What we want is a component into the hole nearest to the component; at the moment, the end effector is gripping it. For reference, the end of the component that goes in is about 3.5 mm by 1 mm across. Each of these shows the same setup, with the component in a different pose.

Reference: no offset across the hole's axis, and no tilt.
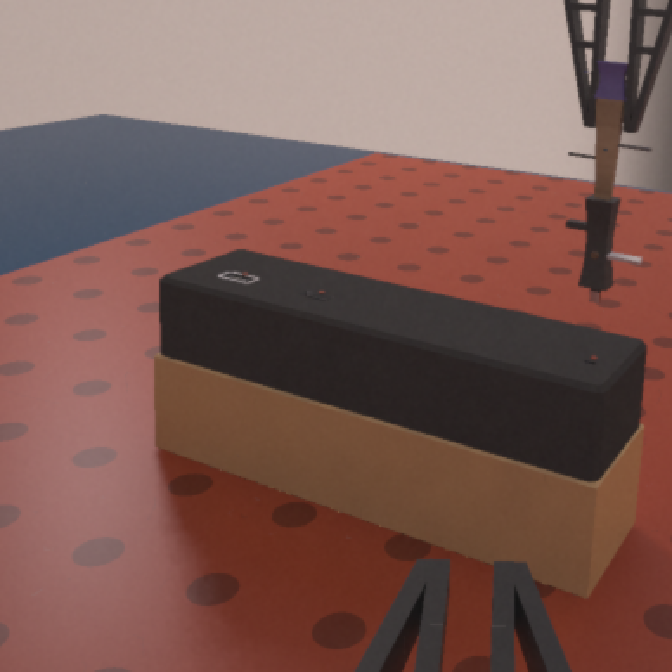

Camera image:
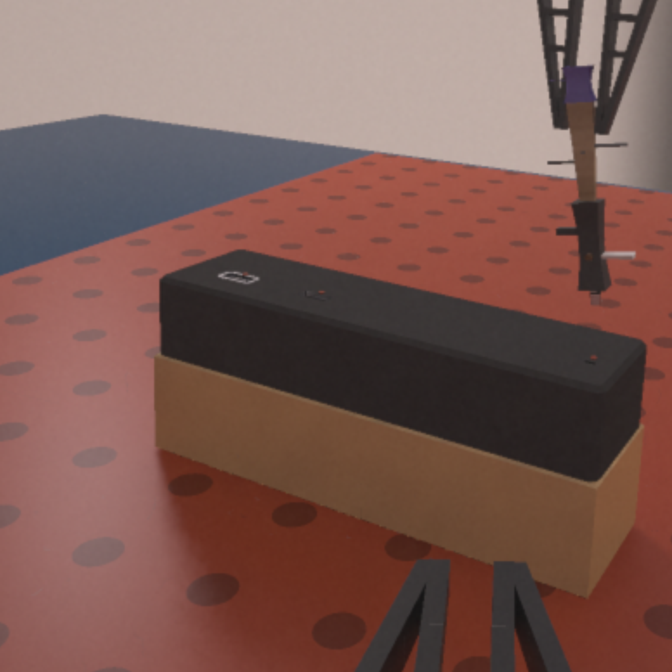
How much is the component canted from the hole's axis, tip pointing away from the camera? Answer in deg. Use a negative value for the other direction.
-3
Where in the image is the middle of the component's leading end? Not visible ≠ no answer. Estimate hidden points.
(596,305)
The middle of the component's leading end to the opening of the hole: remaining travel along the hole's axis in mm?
18.2 mm
